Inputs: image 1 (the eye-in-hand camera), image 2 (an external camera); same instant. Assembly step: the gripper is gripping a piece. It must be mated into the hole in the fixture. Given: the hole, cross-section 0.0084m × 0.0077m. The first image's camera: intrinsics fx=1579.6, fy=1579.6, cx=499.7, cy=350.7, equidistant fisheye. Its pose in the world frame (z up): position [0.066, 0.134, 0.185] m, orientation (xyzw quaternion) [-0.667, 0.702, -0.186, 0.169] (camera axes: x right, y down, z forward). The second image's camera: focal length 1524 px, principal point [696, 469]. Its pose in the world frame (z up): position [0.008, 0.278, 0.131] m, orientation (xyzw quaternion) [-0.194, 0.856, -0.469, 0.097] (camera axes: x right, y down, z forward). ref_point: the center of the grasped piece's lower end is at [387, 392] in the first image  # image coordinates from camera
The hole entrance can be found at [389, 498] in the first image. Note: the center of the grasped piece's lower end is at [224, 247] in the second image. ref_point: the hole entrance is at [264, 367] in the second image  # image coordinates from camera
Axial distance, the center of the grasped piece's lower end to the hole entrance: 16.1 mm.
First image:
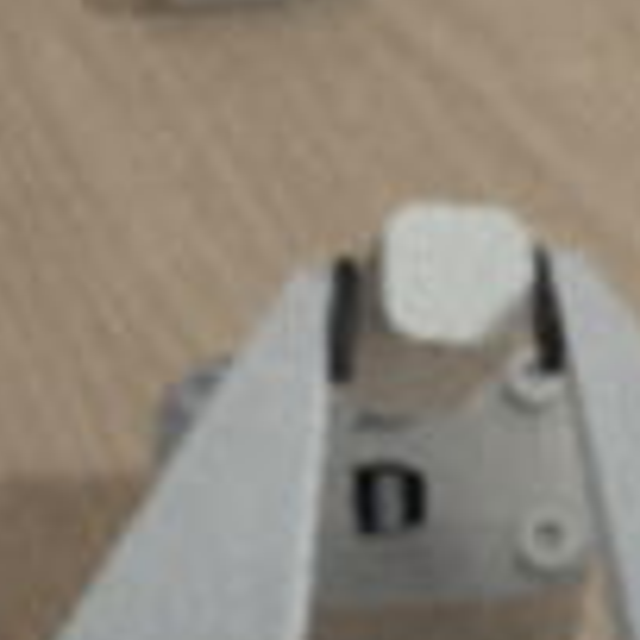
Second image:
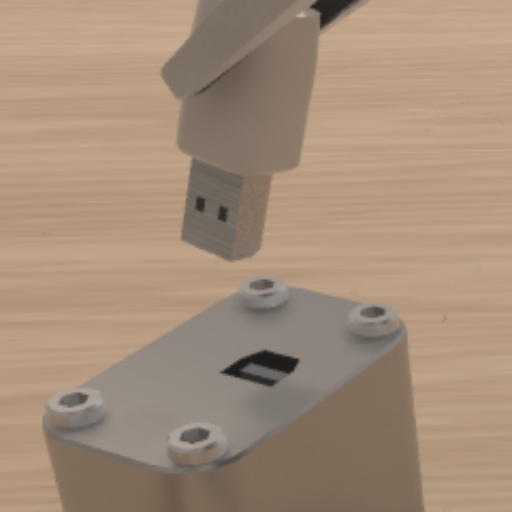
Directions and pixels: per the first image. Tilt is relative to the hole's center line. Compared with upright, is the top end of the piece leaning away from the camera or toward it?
toward

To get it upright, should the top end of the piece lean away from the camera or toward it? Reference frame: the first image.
away

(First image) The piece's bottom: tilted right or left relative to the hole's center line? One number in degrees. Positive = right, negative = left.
-12

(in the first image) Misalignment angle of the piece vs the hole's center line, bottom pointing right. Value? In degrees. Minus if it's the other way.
-12

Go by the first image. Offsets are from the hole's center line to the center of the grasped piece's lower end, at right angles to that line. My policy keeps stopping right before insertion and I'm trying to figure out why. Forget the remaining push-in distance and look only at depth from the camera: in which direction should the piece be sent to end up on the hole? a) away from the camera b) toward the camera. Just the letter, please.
b

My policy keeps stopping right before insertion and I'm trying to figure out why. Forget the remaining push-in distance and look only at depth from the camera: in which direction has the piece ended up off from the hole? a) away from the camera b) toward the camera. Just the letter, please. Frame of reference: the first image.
a

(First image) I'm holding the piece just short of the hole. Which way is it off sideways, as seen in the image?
Right.

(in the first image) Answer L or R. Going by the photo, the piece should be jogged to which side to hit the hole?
L
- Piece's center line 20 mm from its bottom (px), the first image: [429, 322]
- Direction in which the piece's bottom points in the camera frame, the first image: [-0.25, 0.33, 0.91]
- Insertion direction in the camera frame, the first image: [-0.01, 0.49, 0.87]
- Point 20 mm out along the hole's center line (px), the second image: [242, 227]
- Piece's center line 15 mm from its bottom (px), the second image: [241, 134]
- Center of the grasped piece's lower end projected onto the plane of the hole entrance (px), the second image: [242, 357]
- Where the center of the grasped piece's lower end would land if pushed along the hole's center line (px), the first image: [395, 462]

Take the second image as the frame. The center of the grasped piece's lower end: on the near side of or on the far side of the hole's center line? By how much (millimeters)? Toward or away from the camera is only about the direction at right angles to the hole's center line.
3.4 mm to the far side
